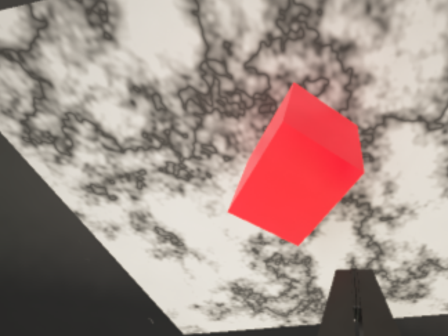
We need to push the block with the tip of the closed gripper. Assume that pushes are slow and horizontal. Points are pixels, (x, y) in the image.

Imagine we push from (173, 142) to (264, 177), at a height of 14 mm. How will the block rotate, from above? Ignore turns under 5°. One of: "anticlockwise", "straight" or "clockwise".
anticlockwise
